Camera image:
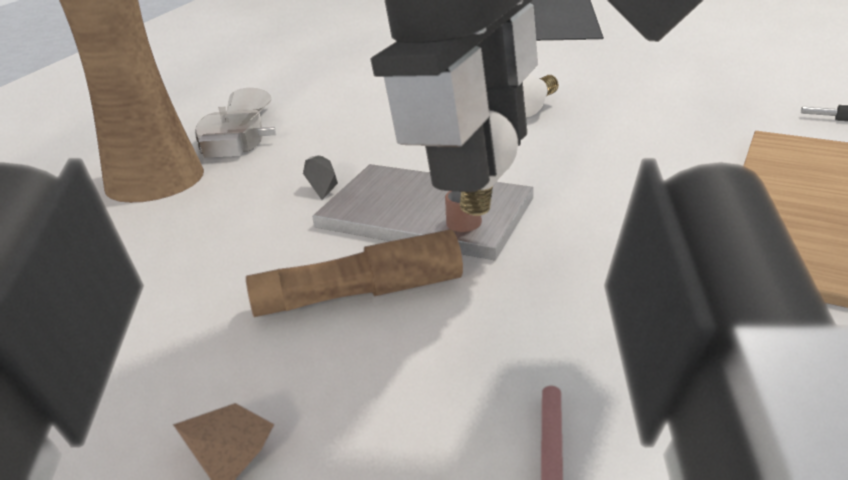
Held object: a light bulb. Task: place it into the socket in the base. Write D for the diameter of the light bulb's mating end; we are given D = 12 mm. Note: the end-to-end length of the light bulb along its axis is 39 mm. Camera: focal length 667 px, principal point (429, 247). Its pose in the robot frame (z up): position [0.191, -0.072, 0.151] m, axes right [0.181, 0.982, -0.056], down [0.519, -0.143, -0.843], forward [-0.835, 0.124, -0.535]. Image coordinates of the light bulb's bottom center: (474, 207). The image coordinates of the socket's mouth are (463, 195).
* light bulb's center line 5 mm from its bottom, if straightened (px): (474, 196)

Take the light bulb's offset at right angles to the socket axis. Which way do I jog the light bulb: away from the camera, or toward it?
away

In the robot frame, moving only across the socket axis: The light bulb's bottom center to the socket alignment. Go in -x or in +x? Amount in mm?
-x, 21 mm
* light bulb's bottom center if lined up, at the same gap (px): (462, 183)
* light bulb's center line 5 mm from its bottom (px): (476, 196)

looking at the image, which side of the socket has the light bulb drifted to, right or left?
right
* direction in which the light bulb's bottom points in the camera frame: [-0.06, 0.80, 0.60]

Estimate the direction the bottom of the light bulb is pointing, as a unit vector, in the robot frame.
[-0.10, -0.10, -0.99]
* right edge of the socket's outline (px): (478, 195)
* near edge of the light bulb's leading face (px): (475, 216)

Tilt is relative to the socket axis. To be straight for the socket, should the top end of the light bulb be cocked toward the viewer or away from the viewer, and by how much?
Away from the viewer, 4°

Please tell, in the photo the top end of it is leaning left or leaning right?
right

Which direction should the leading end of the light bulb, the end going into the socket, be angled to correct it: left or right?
right
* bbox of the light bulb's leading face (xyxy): [460, 199, 489, 216]

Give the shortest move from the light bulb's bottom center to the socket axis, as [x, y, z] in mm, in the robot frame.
[-21.5, 0.1, 0.0]
